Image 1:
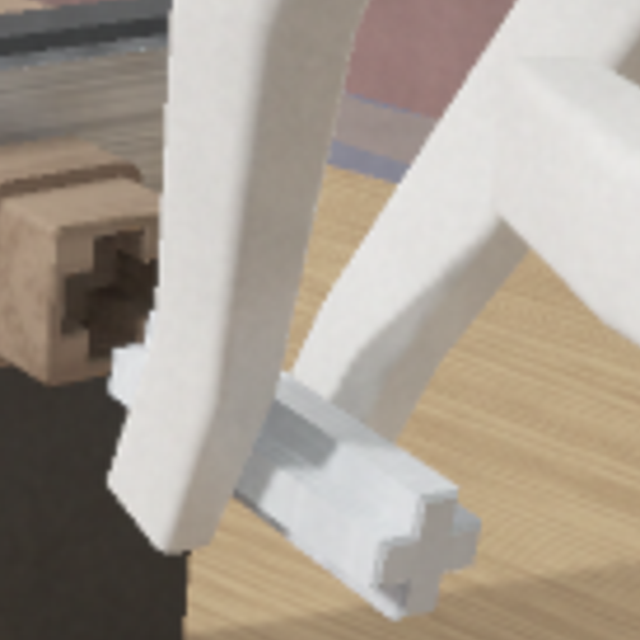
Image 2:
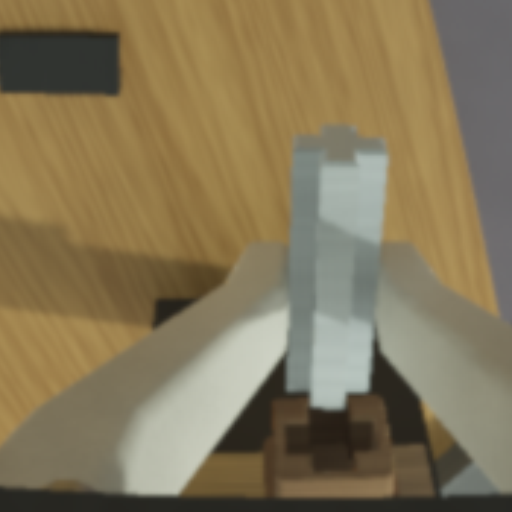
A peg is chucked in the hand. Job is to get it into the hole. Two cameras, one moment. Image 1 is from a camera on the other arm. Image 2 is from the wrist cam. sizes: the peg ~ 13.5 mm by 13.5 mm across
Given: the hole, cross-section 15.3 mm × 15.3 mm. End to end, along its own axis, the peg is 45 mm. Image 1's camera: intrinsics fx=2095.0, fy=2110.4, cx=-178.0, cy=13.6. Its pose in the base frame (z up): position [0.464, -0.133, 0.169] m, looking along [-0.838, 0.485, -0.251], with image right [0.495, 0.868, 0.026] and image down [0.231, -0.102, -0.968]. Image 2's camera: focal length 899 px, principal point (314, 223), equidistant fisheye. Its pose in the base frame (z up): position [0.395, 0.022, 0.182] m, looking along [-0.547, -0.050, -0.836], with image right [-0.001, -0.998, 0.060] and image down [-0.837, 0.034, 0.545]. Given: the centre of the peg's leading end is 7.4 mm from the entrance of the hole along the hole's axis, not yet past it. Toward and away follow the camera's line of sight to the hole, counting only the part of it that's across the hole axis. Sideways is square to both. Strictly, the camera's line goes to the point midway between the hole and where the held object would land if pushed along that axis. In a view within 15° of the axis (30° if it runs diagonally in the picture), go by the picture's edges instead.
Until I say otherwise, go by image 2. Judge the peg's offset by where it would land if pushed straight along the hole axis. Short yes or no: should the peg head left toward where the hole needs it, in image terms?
No
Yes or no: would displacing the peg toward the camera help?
Yes
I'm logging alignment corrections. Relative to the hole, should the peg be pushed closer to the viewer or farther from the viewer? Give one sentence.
It should be pushed closer to the viewer.
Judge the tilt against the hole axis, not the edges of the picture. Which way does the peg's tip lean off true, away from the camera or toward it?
Toward
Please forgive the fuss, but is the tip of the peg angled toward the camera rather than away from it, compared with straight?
Yes
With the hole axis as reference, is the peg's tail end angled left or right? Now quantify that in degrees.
right, 2°
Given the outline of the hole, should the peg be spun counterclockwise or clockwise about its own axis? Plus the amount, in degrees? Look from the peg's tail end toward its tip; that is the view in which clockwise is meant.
counterclockwise, 3°
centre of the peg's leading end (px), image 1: (157, 361)
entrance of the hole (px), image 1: (118, 296)
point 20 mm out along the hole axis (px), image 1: (230, 359)
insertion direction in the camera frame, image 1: [-0.50, -0.23, 0.84]
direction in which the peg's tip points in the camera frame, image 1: [-0.46, -0.28, 0.84]
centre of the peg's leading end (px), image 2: (326, 383)
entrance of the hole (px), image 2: (331, 435)
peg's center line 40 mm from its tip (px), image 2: (338, 171)
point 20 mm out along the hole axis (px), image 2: (332, 347)
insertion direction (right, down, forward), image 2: [0.00, 0.84, 0.55]
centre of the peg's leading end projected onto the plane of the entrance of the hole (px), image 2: (326, 413)
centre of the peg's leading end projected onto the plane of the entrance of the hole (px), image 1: (117, 338)
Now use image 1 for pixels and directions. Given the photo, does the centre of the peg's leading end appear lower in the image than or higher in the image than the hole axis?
lower
